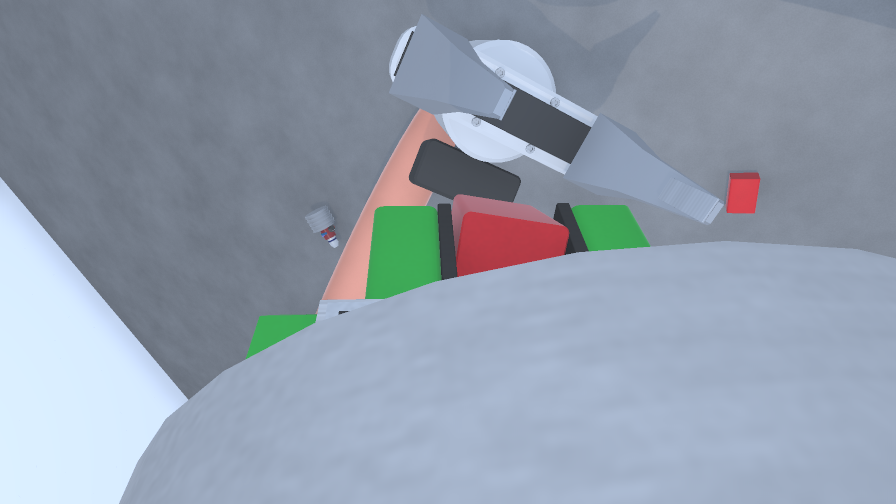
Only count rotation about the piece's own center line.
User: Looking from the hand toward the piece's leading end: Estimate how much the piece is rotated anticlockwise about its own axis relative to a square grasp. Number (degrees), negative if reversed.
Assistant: -9.1
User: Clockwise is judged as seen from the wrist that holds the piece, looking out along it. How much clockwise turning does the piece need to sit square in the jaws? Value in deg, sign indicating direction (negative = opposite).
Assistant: -9.1
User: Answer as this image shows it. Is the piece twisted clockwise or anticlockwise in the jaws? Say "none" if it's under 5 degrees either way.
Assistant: clockwise
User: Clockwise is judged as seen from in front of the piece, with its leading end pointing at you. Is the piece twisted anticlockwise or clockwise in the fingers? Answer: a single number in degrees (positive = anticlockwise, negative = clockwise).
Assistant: 9.1
